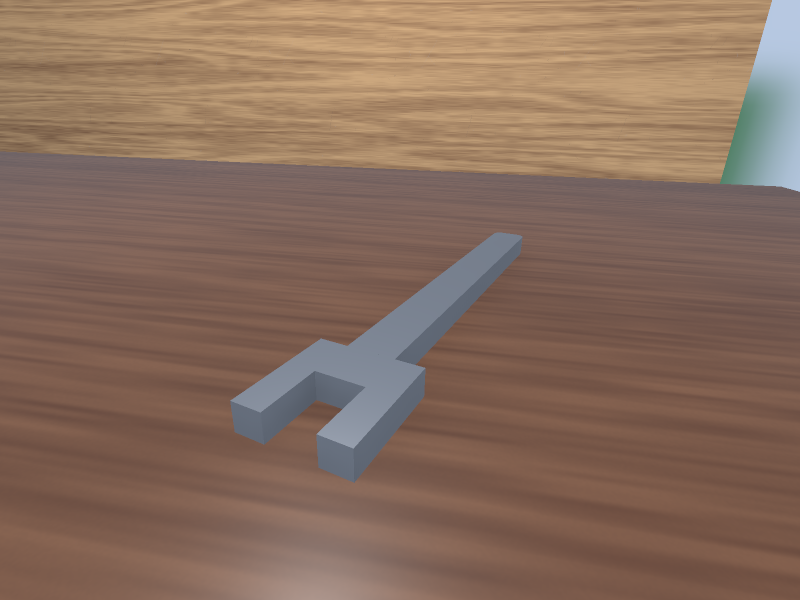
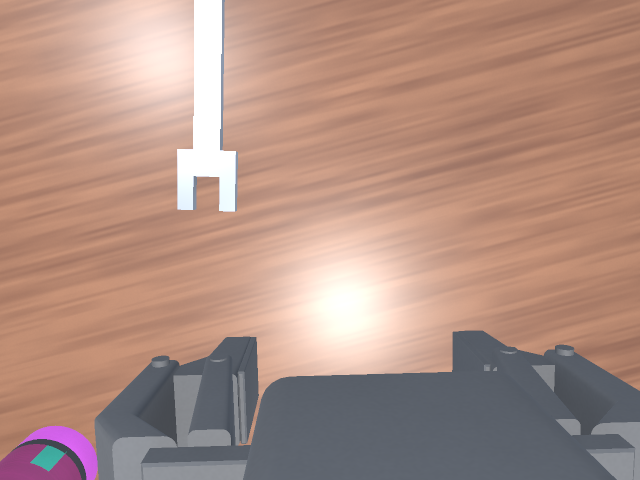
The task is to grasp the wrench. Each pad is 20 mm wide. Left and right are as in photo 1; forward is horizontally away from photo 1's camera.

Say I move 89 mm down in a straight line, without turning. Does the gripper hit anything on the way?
No
